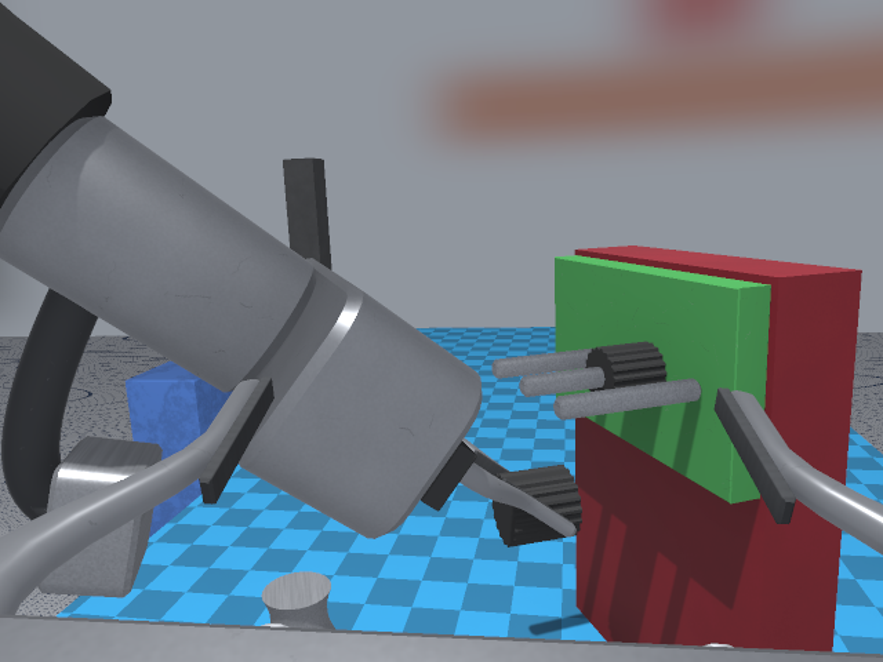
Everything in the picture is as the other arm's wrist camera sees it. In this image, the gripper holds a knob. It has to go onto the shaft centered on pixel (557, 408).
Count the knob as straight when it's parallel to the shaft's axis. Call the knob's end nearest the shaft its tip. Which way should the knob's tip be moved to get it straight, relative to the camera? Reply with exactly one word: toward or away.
away
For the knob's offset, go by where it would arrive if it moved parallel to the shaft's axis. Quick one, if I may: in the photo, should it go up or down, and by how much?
Up, 32.0 mm
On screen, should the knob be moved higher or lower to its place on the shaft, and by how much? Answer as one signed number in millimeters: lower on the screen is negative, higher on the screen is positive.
+32.0 mm
